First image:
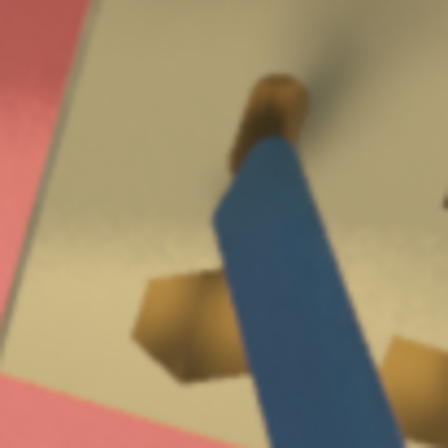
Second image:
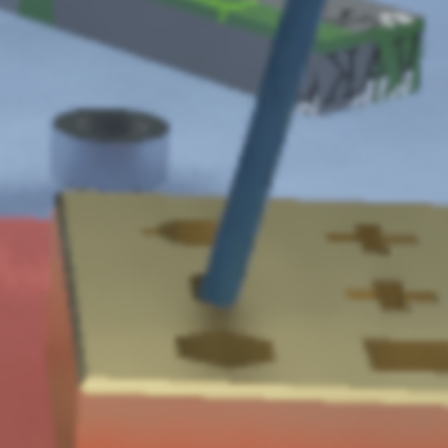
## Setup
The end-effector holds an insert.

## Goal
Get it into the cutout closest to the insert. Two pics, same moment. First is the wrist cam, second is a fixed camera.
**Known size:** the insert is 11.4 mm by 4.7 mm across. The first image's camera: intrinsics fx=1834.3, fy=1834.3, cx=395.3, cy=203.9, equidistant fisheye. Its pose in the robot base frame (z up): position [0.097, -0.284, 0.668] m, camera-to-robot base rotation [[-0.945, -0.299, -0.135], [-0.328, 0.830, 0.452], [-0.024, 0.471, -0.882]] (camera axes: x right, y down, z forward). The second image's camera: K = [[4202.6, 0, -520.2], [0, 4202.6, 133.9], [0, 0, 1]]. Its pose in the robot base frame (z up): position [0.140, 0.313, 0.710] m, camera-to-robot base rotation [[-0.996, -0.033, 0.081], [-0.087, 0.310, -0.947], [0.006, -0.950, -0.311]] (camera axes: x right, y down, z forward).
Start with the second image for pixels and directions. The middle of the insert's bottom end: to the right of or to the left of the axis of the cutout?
Right
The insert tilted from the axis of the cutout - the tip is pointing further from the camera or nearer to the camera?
Nearer
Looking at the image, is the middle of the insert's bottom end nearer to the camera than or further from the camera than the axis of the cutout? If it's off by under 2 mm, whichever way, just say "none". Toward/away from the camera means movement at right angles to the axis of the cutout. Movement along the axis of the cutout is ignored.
Nearer
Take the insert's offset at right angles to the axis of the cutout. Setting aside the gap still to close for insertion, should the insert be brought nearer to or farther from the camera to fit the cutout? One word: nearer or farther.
farther
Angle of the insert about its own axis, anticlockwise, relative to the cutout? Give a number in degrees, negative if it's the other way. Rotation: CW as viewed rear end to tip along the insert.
-13
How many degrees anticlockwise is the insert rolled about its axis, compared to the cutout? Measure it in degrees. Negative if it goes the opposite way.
-13
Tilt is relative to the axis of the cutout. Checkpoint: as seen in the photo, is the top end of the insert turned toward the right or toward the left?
right
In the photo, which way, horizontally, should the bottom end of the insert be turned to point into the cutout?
Right
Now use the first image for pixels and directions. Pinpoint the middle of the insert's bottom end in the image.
(254, 190)
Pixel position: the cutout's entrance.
(268, 132)
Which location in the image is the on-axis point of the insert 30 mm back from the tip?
(310, 368)
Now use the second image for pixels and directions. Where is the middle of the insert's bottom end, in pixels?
(218, 295)
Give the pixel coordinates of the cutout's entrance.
(211, 288)
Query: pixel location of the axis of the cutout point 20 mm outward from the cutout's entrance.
(220, 144)
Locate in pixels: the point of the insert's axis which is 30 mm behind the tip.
(283, 77)
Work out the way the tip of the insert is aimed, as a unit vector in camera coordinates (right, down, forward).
[-0.23, 0.94, 0.25]
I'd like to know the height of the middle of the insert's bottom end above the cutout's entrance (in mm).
1 mm
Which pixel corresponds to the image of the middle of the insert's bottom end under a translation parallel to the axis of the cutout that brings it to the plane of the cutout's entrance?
(218, 303)
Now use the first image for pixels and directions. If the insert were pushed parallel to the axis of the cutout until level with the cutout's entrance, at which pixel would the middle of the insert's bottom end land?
(255, 184)
